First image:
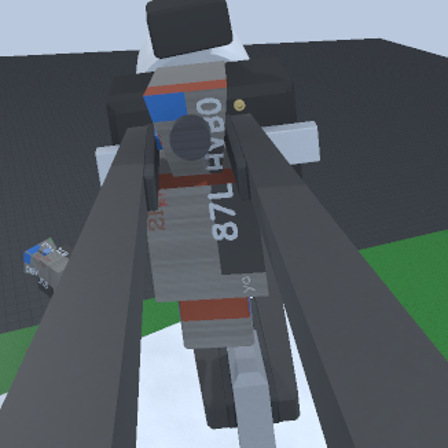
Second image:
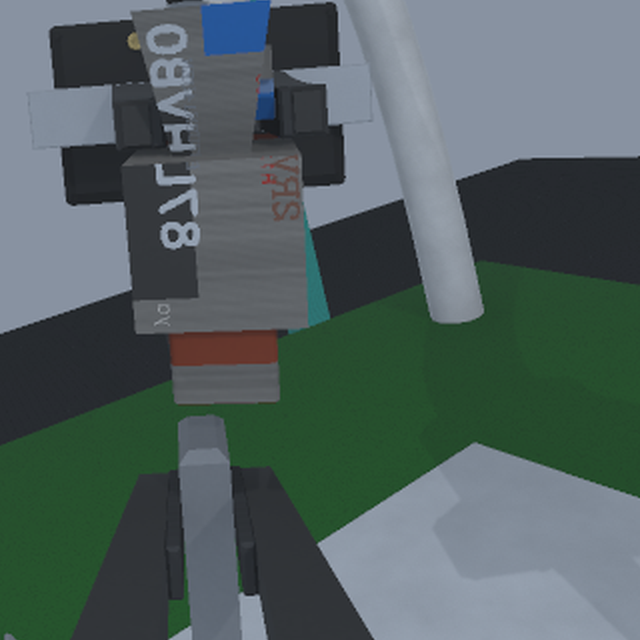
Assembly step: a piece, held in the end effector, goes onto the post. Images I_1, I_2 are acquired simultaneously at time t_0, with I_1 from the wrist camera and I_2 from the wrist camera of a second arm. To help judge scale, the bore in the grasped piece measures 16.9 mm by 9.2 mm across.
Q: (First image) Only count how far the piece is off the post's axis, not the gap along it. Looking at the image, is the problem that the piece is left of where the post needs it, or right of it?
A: It's left of it.
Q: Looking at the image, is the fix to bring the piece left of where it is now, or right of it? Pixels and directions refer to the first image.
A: The fix is to bring it right.
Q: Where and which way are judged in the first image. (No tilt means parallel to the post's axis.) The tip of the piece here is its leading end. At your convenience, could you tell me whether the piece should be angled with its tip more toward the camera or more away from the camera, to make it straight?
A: Away
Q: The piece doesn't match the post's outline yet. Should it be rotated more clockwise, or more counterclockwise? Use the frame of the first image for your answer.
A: It should be rotated more counterclockwise.
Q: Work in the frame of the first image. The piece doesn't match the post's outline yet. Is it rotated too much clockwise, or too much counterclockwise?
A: It's rotated too much clockwise.
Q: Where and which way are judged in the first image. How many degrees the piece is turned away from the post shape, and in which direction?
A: 5° clockwise
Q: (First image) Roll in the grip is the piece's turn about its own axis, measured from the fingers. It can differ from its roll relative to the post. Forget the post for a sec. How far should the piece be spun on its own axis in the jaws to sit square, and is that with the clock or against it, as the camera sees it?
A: 5 degrees against the clock
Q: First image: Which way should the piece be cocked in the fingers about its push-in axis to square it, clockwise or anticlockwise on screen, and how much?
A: anticlockwise, 5°
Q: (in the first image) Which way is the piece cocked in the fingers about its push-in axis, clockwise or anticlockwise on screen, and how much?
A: clockwise, 5°
